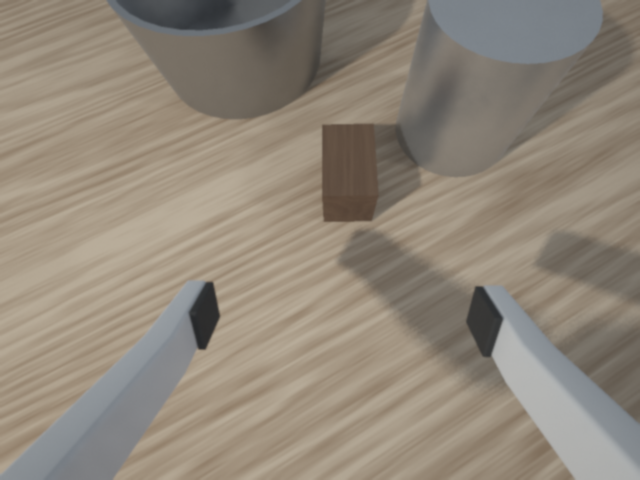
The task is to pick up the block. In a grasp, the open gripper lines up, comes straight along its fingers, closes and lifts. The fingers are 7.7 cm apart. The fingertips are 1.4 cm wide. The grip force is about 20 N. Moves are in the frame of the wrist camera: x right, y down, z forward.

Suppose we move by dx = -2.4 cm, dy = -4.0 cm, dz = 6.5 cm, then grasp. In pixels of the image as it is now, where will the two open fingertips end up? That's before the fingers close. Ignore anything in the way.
[208, 197] and [361, 198]

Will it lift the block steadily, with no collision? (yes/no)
no

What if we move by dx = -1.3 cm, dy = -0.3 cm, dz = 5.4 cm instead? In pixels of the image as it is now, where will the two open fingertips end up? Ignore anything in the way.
[224, 272] and [388, 275]

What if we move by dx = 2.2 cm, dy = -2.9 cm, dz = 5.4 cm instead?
[299, 216] and [466, 218]

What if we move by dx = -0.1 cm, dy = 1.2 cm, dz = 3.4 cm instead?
[239, 312] and [428, 316]

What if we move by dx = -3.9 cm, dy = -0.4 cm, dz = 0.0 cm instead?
[92, 287] and [340, 291]

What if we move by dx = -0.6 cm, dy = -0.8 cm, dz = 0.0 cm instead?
[199, 271] and [450, 275]

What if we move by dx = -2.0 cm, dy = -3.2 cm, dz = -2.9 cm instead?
[90, 181] and [438, 182]
